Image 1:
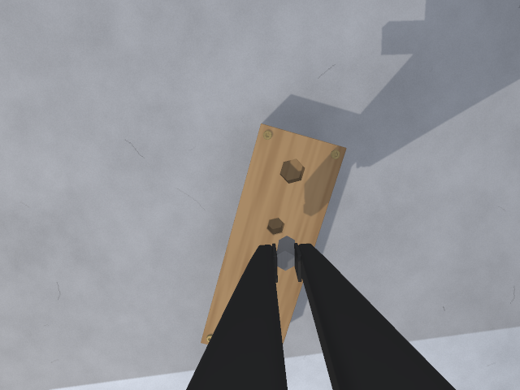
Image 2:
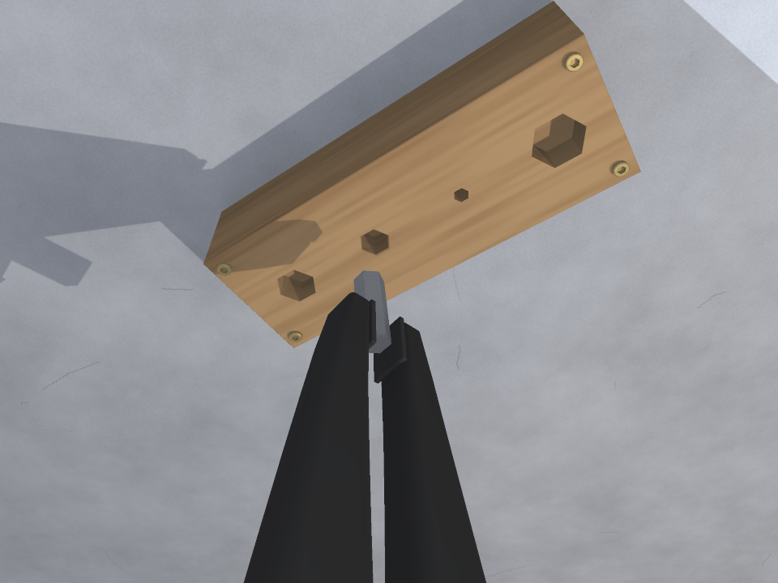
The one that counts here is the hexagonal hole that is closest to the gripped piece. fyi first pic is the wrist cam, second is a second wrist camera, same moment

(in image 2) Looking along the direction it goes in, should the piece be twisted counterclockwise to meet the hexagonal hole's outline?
No.

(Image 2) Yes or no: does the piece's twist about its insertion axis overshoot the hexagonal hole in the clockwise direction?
No

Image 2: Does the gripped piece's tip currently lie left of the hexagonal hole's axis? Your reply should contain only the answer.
Yes

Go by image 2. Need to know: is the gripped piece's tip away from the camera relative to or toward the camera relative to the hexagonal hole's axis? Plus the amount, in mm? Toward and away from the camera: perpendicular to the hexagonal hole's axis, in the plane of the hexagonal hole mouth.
Toward, 4.8 mm

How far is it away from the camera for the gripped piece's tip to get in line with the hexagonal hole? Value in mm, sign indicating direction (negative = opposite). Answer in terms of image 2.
+4.8

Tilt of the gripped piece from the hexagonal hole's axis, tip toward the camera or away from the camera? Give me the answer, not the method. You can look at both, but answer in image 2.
Toward

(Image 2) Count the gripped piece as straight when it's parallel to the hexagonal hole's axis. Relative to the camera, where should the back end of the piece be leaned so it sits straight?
Toward the camera

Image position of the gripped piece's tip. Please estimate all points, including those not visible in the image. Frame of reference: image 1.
[286, 244]

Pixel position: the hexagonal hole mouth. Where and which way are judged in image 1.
[275, 226]

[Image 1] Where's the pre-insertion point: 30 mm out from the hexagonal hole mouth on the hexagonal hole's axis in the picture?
[278, 241]

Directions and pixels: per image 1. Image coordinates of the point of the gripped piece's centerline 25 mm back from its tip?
[285, 260]

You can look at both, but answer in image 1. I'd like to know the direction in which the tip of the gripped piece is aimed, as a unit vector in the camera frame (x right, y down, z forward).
[0.11, -0.16, 0.98]

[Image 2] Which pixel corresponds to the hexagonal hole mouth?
[374, 242]

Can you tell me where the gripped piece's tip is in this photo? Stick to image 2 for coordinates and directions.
[368, 280]

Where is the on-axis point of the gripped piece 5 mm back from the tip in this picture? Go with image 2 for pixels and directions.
[369, 291]

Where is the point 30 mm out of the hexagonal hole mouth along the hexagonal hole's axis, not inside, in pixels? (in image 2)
[375, 296]

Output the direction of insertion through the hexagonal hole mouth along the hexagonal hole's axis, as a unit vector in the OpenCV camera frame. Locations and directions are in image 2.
[-0.03, -0.64, 0.77]

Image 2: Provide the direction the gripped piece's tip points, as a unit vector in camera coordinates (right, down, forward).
[-0.09, -0.70, 0.71]

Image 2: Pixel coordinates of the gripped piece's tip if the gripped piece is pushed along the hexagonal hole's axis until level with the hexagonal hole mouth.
[368, 231]

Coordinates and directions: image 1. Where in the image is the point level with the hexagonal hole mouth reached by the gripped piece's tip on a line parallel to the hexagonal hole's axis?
[283, 229]

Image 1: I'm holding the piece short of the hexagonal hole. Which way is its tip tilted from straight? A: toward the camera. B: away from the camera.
B

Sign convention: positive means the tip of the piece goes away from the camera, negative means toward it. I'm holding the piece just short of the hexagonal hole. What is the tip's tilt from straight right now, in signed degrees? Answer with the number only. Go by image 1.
3
